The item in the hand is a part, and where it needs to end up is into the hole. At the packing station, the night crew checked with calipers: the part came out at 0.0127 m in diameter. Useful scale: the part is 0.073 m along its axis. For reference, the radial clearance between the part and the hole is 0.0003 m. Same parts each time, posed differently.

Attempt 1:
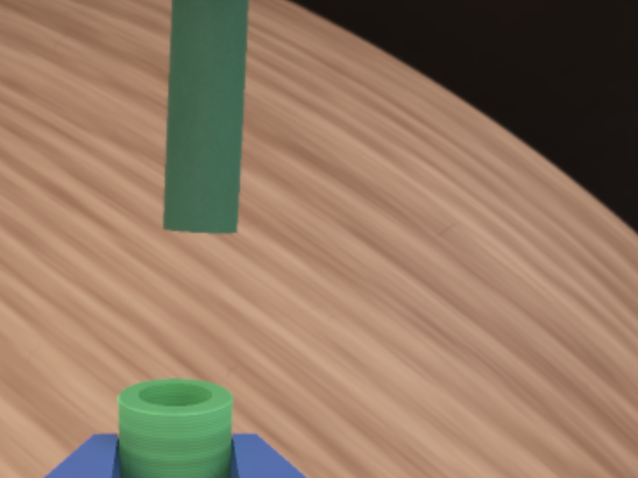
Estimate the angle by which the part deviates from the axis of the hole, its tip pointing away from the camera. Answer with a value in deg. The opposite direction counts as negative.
0.6
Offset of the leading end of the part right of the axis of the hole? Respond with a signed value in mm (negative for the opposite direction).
4.2
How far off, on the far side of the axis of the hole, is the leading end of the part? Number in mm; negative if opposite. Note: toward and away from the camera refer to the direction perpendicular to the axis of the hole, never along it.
1.4
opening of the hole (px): x=175, y=394
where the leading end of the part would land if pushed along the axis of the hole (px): x=198, y=392

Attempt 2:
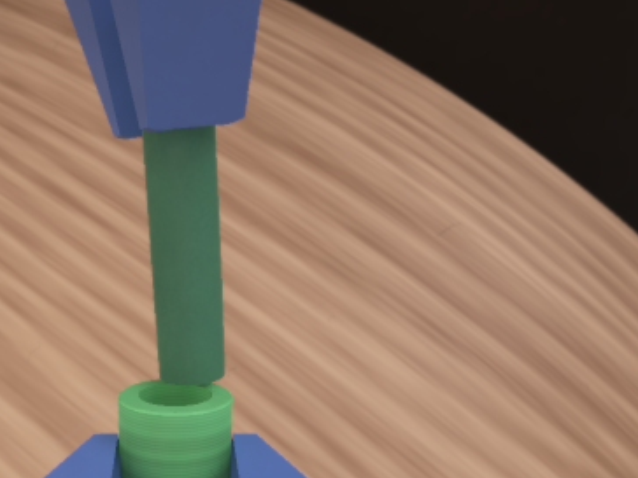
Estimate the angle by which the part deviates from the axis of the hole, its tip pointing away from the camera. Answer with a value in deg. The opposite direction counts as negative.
3.8
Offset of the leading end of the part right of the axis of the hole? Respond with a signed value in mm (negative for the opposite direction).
3.2
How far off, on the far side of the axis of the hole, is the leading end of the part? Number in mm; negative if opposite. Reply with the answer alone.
8.7
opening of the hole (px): x=175, y=394
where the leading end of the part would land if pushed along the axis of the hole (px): x=192, y=380

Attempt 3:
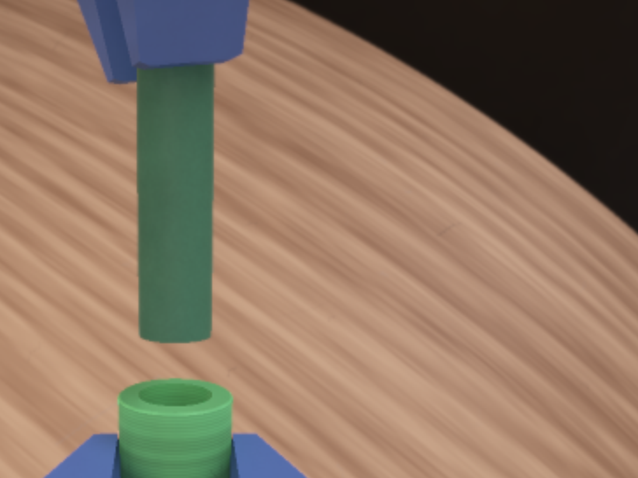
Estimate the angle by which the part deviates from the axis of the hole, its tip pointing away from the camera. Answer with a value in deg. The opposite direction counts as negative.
0.0
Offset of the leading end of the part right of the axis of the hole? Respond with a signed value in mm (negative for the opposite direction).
0.0
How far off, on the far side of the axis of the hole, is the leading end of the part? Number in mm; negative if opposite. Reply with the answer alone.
0.0
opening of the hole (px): x=175, y=394
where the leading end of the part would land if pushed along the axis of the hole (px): x=175, y=394
